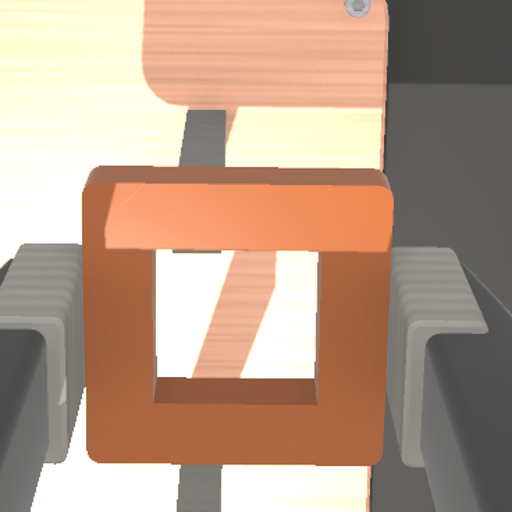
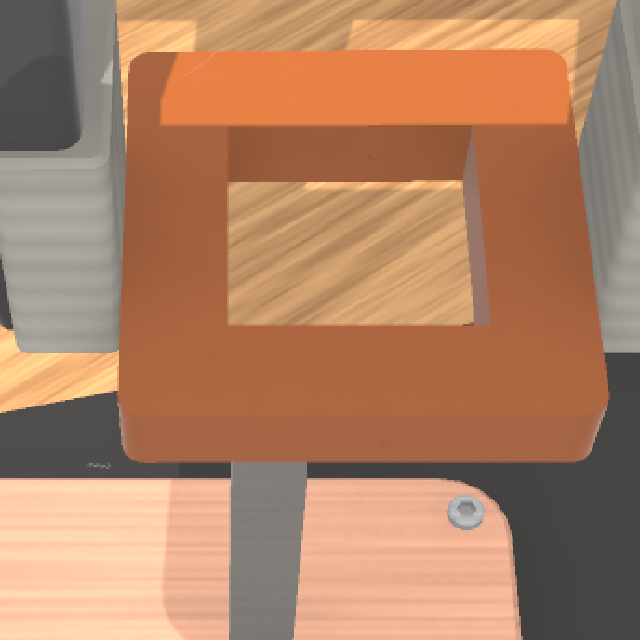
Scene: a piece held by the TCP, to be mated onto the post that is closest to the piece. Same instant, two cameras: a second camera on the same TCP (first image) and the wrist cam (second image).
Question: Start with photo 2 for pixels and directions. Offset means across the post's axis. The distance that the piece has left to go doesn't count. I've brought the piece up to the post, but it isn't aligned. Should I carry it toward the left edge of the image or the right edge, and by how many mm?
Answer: The left edge, 5.5 mm
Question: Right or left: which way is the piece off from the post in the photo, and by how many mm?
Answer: Right, 5.5 mm
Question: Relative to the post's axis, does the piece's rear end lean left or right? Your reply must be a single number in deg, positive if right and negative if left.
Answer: 0.0
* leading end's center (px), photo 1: (236, 305)
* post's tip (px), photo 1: (196, 230)
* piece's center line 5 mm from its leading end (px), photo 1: (236, 323)
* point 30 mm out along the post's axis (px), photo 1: (187, 324)
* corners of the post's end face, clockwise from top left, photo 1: (171, 206), (221, 207), (221, 254), (171, 253)
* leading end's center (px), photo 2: (348, 276)
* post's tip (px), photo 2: (268, 447)
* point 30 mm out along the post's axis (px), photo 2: (279, 228)
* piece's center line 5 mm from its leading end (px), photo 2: (353, 234)
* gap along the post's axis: 24.4 mm
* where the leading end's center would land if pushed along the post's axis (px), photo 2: (330, 447)
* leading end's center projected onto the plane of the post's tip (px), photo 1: (237, 231)
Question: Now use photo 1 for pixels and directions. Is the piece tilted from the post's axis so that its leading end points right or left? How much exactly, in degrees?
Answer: 0.0 degrees
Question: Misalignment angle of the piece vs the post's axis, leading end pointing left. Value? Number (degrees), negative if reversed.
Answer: 0.0
